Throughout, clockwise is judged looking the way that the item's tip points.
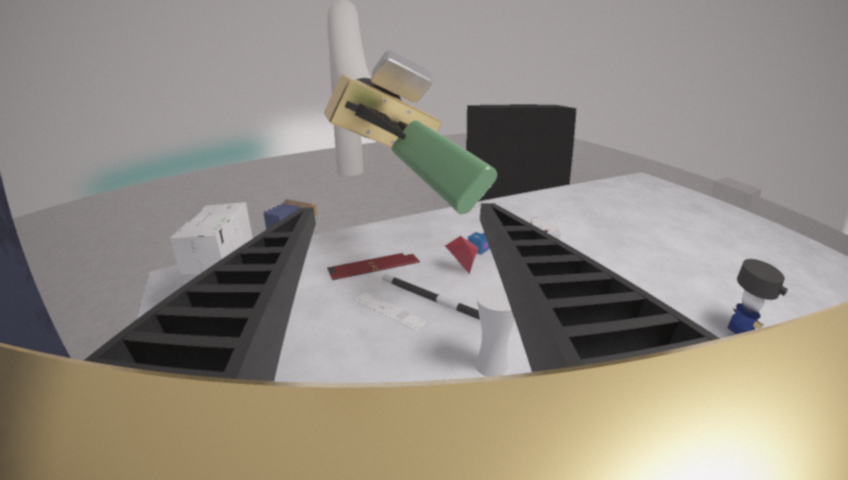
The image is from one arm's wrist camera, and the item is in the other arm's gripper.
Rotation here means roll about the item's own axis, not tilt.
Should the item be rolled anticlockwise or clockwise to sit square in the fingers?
clockwise

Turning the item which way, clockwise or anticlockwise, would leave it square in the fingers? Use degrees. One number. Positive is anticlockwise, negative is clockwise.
-13
